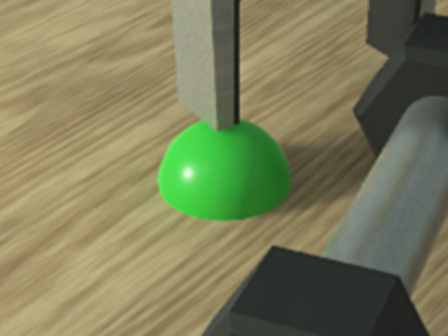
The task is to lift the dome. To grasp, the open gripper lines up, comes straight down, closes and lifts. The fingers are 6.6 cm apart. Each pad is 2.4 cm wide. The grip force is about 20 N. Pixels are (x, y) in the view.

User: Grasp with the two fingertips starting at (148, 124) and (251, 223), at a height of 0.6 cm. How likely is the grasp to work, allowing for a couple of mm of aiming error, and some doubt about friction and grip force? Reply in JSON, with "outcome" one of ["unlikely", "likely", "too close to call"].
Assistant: {"outcome": "likely"}
